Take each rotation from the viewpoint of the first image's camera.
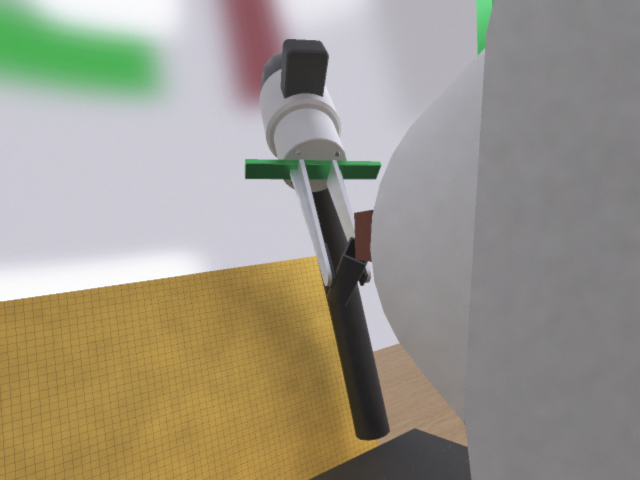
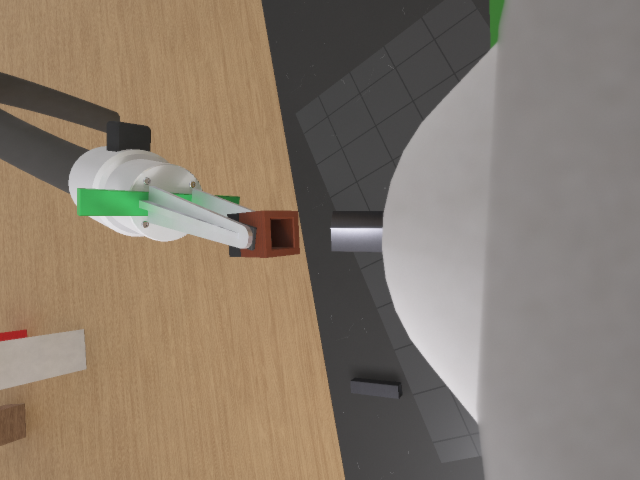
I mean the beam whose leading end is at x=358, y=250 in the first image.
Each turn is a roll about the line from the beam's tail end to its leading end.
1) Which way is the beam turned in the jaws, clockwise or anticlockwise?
clockwise
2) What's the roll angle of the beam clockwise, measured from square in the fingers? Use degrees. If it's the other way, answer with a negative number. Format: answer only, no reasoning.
33
